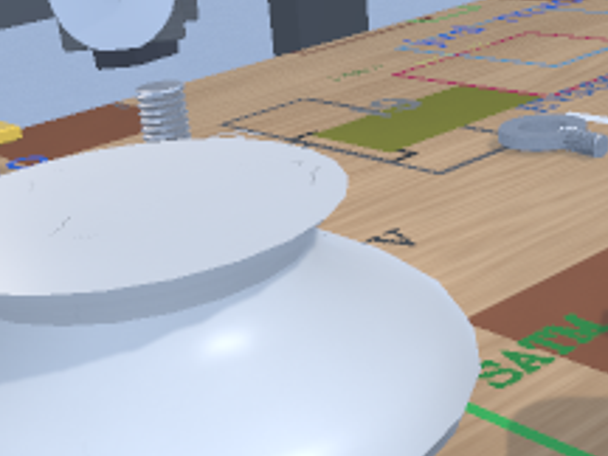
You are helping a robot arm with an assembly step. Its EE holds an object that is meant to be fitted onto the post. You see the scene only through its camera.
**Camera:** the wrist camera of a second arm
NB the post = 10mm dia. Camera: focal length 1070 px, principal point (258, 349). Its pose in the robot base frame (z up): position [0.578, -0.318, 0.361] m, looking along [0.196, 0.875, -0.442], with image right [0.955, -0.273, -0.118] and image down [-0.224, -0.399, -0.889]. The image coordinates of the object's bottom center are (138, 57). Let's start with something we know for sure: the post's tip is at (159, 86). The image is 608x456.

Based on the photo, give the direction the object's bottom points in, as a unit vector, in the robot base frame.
[0.06, -0.02, -1.00]
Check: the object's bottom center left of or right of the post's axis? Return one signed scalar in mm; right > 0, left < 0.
-3.0
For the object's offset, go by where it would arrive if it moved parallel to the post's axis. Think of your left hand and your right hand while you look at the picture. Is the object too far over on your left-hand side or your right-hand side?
It's too far over on the left-hand side.
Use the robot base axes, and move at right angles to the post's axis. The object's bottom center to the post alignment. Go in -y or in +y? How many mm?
1.1 mm -y
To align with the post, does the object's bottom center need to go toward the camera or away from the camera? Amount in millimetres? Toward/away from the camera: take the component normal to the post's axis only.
Can't tell exactly from this view: probably between 5.0 mm toward and 7.0 mm away. A closer look or another angle would help.
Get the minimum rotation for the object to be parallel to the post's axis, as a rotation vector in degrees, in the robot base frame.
[1, 4, 0]
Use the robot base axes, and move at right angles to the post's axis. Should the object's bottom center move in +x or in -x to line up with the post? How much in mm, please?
2.9 mm +x
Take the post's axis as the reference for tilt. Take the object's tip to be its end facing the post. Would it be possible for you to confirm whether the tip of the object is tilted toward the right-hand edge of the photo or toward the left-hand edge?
It is tilted toward the right-hand edge.
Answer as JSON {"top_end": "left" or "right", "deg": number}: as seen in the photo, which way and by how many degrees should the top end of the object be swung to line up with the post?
{"top_end": "right", "deg": 3.8}
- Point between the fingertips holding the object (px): (134, 35)
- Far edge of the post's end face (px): (158, 81)
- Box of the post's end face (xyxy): [135, 80, 183, 92]
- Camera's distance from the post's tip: 21.7 cm
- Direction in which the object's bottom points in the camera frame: [0.18, 0.88, 0.43]
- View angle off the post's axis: 78.1°
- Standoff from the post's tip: 5.9 mm
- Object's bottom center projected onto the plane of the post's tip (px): (143, 87)
